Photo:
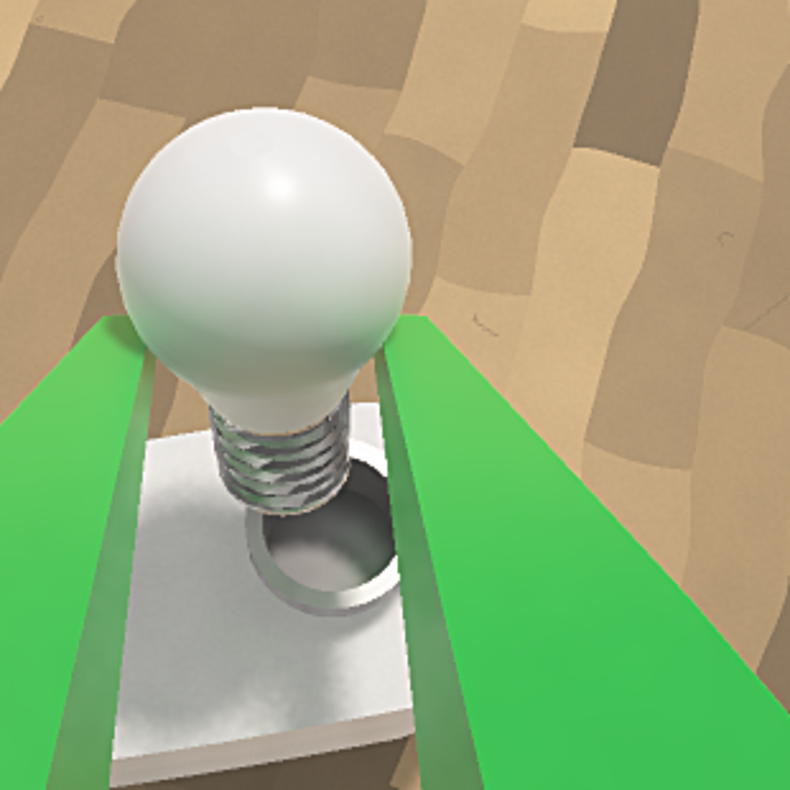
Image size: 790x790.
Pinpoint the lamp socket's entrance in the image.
x=333, y=521
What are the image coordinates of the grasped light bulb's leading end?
x=285, y=464
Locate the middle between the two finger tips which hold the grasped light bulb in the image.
x=265, y=334
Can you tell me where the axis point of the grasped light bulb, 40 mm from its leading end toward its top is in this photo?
x=254, y=166
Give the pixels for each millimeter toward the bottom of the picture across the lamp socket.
8.8
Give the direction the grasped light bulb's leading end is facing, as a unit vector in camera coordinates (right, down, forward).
[0.07, 0.70, 0.71]
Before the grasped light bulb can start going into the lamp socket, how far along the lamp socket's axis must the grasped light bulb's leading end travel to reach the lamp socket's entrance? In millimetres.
Can't tell exactly from nearly end-on: roughly 8 to 23 mm. A side view would help.
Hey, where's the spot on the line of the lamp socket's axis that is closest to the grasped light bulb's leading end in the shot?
x=334, y=497
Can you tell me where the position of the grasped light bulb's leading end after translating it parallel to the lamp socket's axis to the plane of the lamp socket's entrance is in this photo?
x=287, y=490
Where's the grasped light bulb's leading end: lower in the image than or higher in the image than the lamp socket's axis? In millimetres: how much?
Higher, 3.7 mm
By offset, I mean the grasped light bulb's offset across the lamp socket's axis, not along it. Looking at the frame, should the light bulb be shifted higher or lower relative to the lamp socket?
Lower
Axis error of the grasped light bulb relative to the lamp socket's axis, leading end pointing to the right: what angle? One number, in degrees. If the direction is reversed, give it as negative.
2
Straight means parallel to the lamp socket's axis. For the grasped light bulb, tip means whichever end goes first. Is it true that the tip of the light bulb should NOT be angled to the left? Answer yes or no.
no
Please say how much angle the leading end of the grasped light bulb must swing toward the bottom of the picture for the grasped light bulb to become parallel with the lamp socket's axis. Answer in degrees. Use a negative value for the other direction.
-20
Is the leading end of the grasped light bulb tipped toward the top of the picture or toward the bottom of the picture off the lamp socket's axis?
Down
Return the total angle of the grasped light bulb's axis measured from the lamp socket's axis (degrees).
21°
